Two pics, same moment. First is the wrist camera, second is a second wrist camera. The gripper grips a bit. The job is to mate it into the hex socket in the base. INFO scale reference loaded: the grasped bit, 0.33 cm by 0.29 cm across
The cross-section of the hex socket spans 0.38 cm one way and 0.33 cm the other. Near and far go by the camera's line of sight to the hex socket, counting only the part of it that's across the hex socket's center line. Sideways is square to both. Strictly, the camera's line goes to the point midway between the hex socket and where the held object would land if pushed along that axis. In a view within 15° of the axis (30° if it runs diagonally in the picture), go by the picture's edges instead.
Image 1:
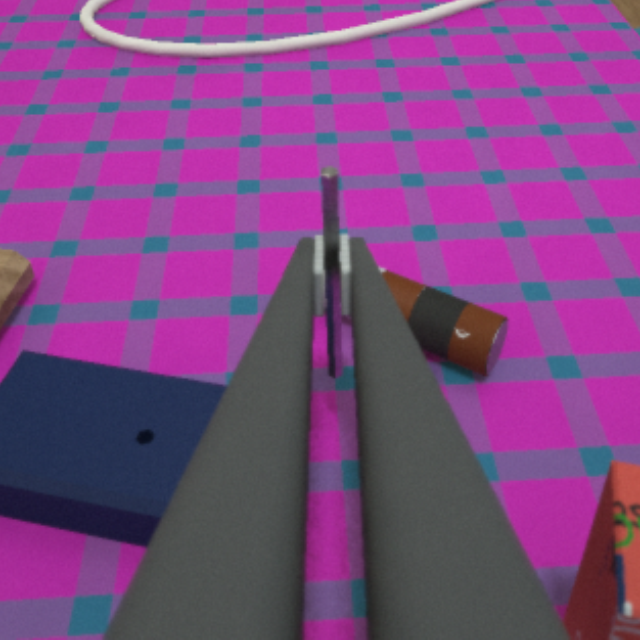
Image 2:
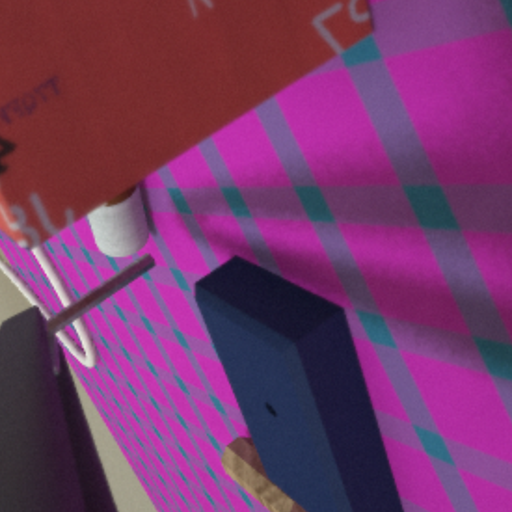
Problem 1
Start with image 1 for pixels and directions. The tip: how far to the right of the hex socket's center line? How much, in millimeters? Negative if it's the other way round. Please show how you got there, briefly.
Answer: Tip at (335, 372), hex socket at (145, 437)
Gap along the axis ≈ 3.2 mm
Pushed straight in, it lands at (335, 383)
Its miss has a component of 194.6 px to the right
Scale that way ≈ 5.01 px/mm
Offset = 194.6 / 5.01 = 38.8 mm
Answer: 38.8
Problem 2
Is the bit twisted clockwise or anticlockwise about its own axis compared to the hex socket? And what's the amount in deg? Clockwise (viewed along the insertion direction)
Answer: Unclear from this view: somewhere between 8° clockwise and 26° anticlockwise. I'd look again from closer, or from another side.
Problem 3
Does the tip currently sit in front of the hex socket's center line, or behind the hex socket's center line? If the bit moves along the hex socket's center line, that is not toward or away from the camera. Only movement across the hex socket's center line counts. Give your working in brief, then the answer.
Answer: Image 1: tip at (335, 372), hex socket at (145, 437)
Image 2: tip at (151, 258), hex socket at (270, 409)
Let g be the gap along the axis, d the offset away from image 1's camera, and s the offset to the right in image 1
s ≈ 38.9 mm
In image 1 it looks 1.5 mm out along the axis: 0.62 g + 0.77 d - 0.14 s = 1.5
In image 2 it looks -0.3 mm out along the axis: 0.95 g + 0.28 d - 0.13 s = -0.3
Solving: g = 3.1 mm, d = 6.5 mm
Answer: behind
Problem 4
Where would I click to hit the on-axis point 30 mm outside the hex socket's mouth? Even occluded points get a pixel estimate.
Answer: (122, 329)
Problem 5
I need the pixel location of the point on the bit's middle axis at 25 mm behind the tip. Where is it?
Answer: (332, 281)
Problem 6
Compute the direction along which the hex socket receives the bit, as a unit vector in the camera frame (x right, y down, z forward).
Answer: [0.01, 0.82, 0.57]
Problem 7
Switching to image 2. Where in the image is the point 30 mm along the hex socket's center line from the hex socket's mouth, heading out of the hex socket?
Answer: (155, 494)
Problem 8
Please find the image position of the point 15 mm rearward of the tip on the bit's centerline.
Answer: (93, 298)
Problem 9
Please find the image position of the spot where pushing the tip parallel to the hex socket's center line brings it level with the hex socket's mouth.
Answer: (163, 250)
